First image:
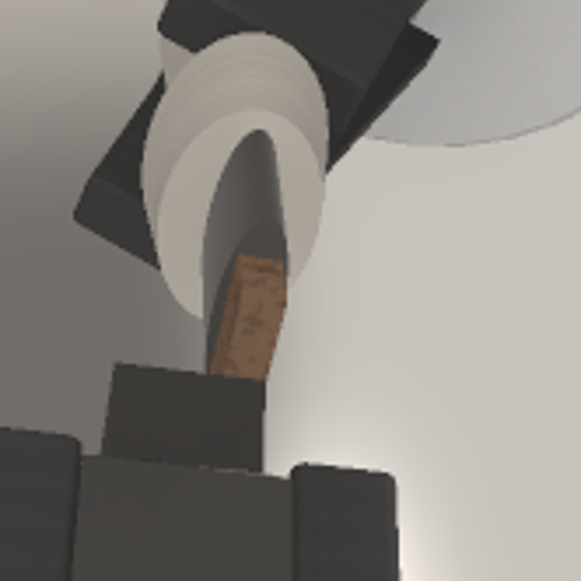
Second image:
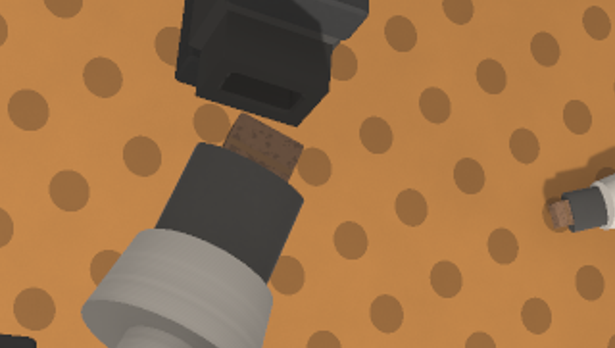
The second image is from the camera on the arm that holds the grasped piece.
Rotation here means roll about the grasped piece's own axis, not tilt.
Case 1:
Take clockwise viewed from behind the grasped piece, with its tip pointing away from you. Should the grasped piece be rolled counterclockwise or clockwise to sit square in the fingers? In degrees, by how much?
Counterclockwise, 9°

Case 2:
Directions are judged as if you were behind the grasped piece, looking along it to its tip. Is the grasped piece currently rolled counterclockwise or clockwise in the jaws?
Clockwise

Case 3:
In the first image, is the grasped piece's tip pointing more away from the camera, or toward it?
Toward

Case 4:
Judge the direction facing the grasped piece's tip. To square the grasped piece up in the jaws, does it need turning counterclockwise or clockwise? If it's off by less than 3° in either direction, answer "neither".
Clockwise
